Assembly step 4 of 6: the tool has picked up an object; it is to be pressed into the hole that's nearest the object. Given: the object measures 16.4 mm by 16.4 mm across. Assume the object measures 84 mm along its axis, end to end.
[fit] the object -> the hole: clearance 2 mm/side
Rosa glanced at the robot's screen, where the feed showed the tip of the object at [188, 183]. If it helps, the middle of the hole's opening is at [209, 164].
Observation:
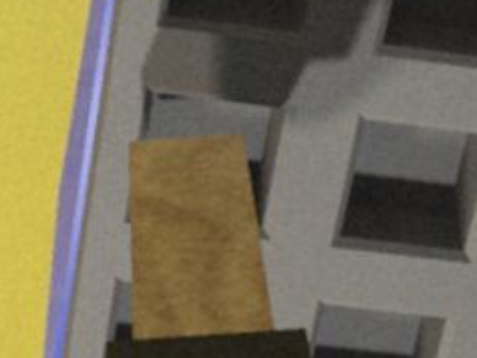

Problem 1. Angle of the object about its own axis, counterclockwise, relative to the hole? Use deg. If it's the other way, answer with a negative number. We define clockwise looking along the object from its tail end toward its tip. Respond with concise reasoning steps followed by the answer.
Across its tip, its midline runs from [139, 187] to [237, 180]
Matched to the hole, that would run from [139, 177] to [237, 189]
So it's rolled about 13° counterclockwise
Answer: 13
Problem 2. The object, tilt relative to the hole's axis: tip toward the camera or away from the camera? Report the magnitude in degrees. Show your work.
If it were straight, the object would be seen about 26° from end-on
It's seen about 29° from end-on
Its tail end leans 29 - 26 = 3° away from the camera, so its tip points toward the camera
Answer: 3° toward
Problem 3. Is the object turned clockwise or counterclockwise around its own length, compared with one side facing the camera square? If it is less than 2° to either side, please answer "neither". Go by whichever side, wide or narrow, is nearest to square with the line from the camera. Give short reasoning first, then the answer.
Across its tip, its midline runs from [139, 187] to [237, 180]
Square to the camera, that would run from [139, 188] to [237, 179]
So it's rolled about 1° clockwise
Answer: neither
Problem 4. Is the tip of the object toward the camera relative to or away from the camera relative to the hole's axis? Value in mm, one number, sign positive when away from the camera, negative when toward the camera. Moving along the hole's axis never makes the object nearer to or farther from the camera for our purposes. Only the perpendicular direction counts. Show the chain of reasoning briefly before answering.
Tip at [188, 183], hole at [209, 164]
Gap along the axis ≈ 11.7 mm
Pushed straight in, it lands at [184, 150]
Its miss has a component of 17.8 px toward the camera
Scale that way ≈ 5.88 px/mm
Offset = 17.8 / 5.88 = 3.0 mm
Answer: -3.0
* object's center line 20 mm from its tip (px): [195, 255]
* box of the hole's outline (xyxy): [134, 95, 287, 231]
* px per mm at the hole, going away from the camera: 5.8
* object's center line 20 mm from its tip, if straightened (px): [196, 248]
